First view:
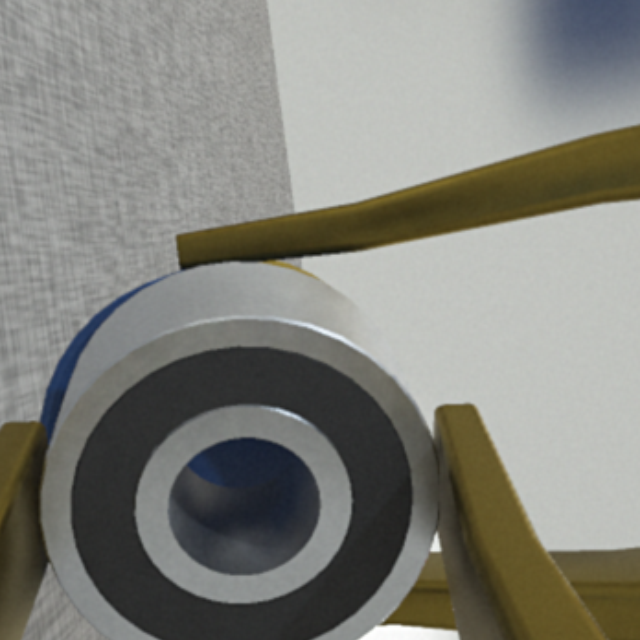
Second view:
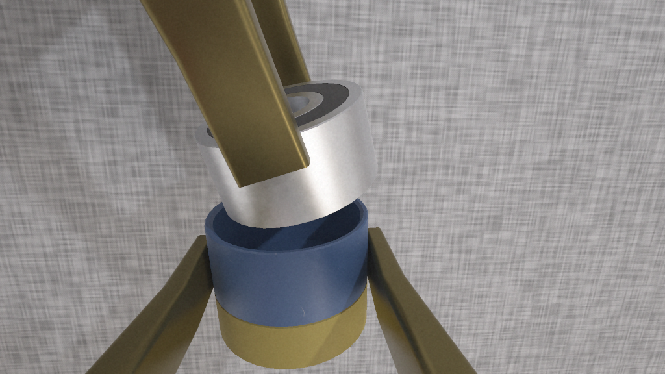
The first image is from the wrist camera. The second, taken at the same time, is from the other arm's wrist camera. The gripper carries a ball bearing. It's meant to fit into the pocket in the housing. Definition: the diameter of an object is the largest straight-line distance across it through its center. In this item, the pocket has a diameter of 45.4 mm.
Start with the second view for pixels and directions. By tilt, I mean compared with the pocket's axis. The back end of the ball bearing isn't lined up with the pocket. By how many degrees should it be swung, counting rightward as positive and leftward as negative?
+12.8°
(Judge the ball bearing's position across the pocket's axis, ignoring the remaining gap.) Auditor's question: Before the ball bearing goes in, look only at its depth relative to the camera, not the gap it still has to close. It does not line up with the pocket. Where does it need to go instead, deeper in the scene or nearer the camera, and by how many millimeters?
Deeper in the scene, 6.0 mm
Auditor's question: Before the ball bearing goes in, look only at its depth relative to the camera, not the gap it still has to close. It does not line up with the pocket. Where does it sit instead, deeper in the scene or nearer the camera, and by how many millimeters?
Nearer the camera, 6.0 mm
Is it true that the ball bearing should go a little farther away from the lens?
Yes
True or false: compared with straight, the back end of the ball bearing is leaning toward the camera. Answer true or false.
true
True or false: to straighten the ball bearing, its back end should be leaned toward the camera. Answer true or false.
false
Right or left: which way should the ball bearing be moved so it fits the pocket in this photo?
left
